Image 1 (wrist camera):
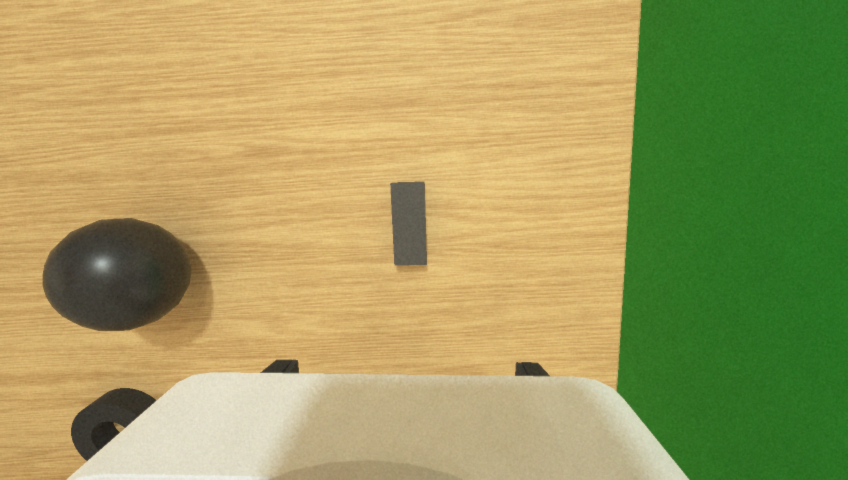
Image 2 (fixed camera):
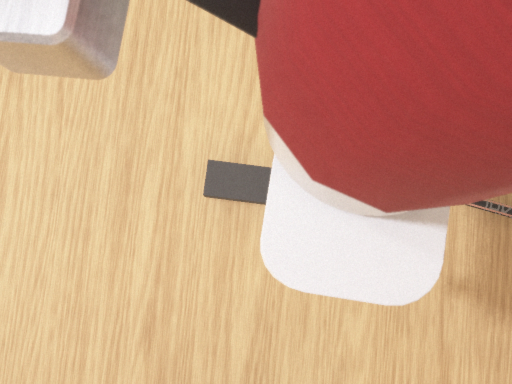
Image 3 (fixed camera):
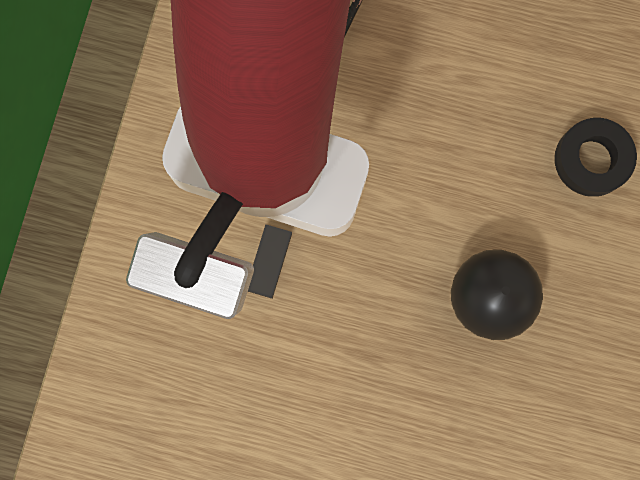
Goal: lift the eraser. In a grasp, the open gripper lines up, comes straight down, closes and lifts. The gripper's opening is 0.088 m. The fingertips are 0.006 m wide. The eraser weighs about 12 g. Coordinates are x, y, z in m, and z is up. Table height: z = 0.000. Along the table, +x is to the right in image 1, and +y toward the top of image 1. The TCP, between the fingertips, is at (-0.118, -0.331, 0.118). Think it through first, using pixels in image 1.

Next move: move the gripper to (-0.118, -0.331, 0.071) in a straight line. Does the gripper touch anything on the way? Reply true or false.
Path of the gripper's tip: (406, 367) to (412, 317)
Height above the table: 0.118 m to 0.071 m
Nothing is in the way.
Answer: false
